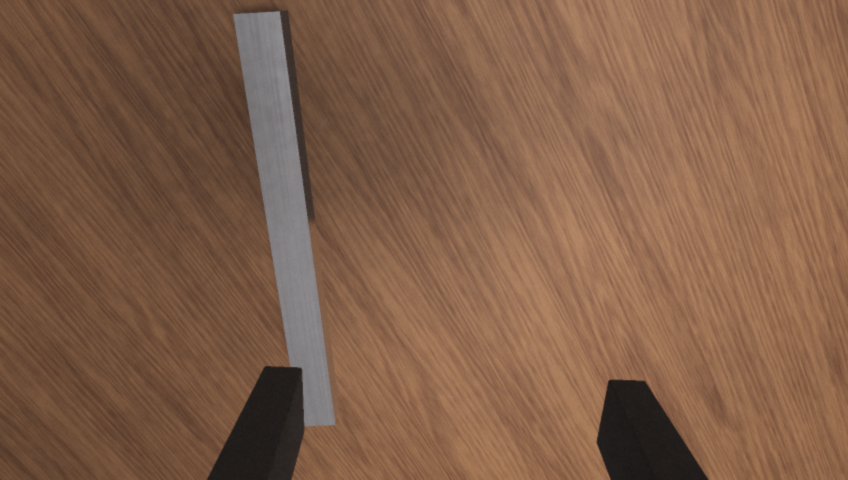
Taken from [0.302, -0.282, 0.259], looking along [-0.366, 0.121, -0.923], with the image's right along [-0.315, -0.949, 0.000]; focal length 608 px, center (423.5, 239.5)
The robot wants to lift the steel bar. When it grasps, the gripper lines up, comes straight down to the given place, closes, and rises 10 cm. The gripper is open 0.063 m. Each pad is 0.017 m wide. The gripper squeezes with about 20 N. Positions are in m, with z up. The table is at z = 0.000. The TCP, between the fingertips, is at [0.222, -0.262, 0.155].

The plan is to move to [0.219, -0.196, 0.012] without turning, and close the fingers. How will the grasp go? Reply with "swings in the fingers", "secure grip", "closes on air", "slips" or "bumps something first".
secure grip

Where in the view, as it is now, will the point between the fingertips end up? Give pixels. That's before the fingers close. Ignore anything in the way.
[297, 245]

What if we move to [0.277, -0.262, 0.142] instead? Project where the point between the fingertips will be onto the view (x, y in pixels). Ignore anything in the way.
[367, 148]

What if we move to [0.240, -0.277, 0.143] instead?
[491, 290]
